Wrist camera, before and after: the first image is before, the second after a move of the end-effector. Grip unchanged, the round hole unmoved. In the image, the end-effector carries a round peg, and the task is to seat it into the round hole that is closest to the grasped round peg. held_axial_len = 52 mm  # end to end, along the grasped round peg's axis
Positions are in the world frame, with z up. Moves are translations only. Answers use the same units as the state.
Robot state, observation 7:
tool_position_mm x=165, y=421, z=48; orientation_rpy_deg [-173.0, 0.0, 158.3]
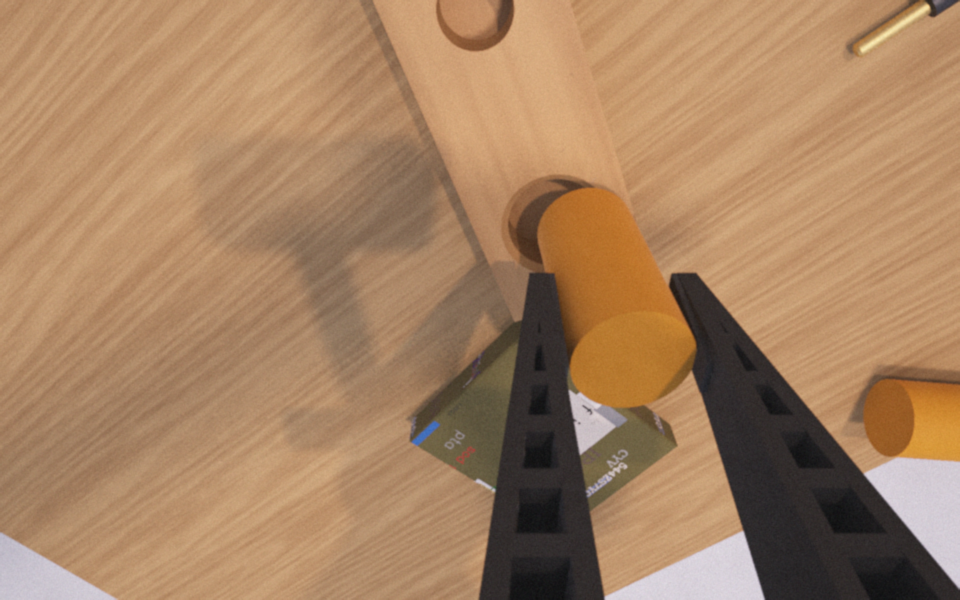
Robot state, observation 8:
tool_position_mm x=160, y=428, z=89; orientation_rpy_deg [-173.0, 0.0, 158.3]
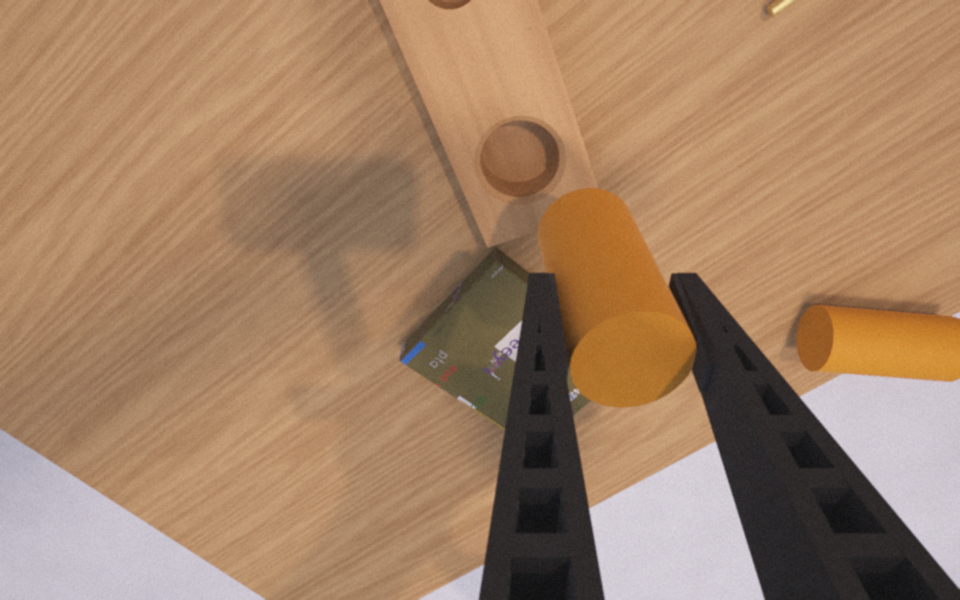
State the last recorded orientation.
[-173.0, 0.0, 158.3]
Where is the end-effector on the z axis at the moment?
89
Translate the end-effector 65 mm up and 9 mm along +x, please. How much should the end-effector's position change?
x=9, y=0, z=65
